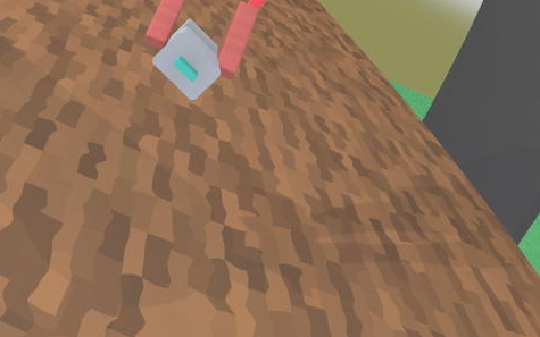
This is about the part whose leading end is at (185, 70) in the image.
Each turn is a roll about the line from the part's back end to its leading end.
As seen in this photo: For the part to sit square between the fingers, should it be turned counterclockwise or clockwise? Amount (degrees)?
counterclockwise, 21 degrees

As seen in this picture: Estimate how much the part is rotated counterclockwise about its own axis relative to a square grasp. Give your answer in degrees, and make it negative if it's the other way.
-21
